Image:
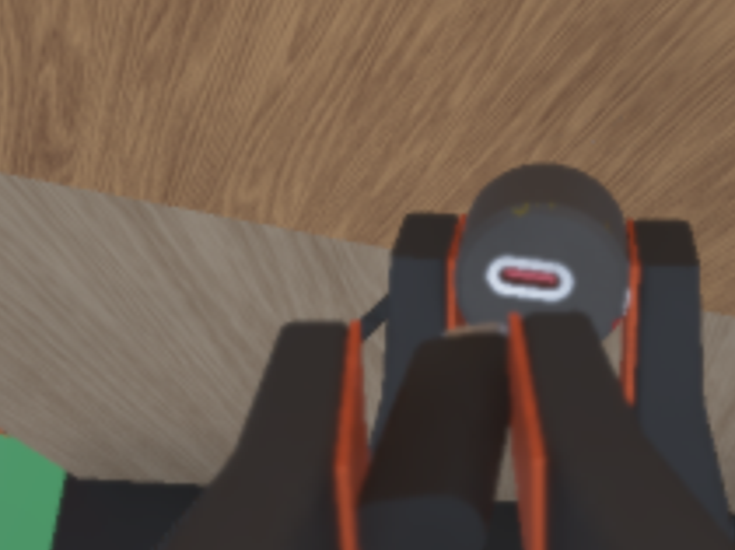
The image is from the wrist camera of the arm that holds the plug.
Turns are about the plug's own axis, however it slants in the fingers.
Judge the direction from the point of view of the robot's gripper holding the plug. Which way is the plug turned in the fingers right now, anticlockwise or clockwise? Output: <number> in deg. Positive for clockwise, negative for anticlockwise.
-13.1

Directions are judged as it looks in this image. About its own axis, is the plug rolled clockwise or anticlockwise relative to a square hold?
anticlockwise

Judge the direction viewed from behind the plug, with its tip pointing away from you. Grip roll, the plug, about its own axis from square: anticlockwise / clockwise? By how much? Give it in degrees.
anticlockwise, 13.1°

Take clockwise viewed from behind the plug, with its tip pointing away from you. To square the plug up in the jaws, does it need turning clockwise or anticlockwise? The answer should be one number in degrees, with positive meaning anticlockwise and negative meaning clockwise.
-13.1
